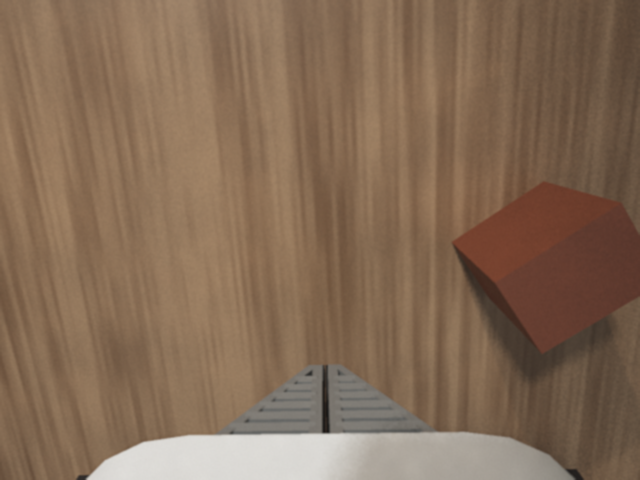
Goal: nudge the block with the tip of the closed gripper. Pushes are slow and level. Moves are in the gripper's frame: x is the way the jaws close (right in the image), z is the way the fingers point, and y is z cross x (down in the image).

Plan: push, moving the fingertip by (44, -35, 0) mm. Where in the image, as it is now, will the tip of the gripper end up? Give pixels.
(484, 255)

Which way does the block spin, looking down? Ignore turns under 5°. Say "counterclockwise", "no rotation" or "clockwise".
clockwise

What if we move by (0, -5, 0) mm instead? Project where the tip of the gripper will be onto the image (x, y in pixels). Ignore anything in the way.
(324, 356)

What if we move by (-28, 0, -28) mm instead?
(205, 440)

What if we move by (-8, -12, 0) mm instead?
(295, 336)

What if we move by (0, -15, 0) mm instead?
(324, 325)
